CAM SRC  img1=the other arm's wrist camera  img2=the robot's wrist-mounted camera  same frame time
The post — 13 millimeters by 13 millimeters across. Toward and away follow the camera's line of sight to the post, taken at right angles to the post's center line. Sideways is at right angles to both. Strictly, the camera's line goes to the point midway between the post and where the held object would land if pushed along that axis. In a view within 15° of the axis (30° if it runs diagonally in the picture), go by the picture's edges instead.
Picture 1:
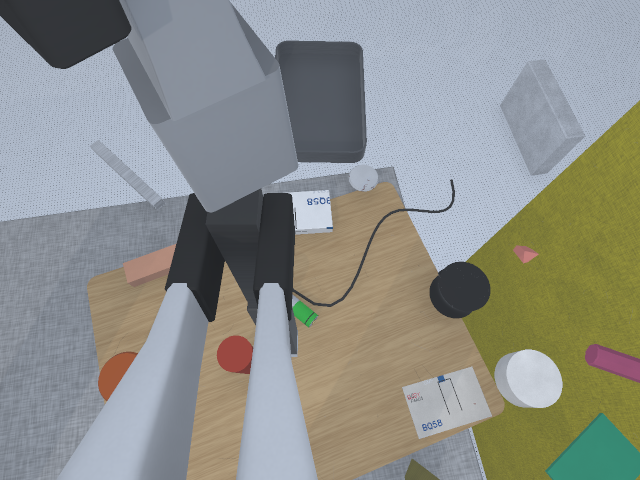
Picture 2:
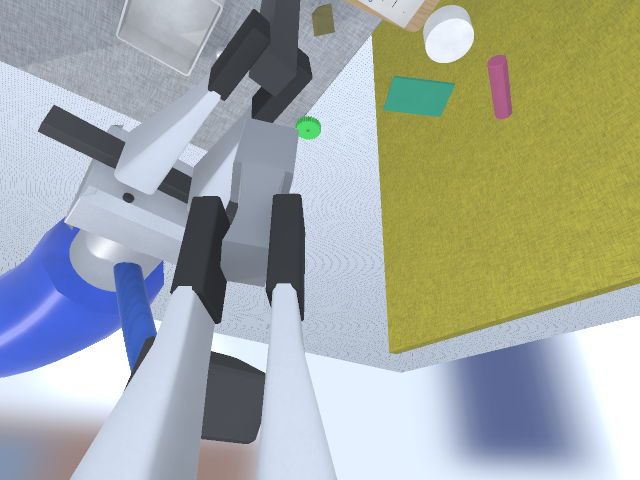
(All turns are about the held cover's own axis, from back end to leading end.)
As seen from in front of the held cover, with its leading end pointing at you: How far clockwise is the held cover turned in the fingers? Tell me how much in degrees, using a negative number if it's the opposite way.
-15
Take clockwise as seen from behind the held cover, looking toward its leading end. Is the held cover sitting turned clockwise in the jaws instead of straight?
Yes
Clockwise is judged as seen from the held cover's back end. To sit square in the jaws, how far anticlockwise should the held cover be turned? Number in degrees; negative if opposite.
15
